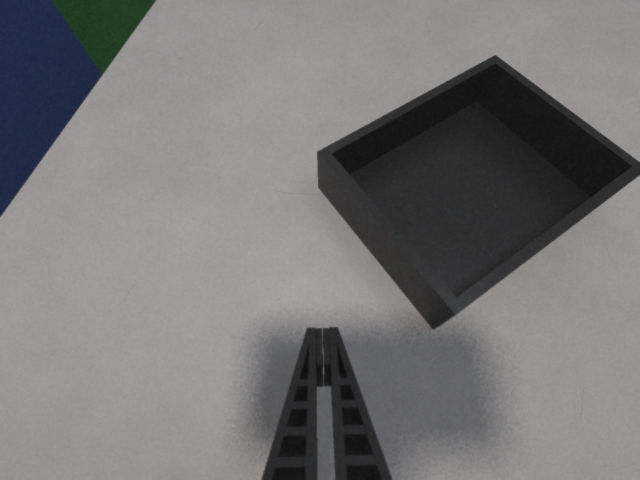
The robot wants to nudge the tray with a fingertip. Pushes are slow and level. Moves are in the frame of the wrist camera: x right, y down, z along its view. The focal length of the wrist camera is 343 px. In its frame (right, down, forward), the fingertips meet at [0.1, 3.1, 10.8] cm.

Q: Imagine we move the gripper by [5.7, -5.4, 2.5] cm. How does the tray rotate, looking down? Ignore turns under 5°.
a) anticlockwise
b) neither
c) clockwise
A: b
